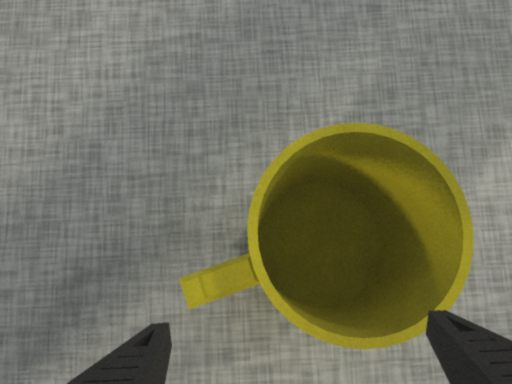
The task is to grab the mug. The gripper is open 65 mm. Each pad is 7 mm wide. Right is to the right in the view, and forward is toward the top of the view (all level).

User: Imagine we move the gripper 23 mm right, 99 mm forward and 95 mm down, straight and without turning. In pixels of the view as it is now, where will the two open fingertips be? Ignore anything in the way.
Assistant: (259, 103) and (384, 98)

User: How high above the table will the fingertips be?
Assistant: 41 mm

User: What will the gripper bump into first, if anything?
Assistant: The mug
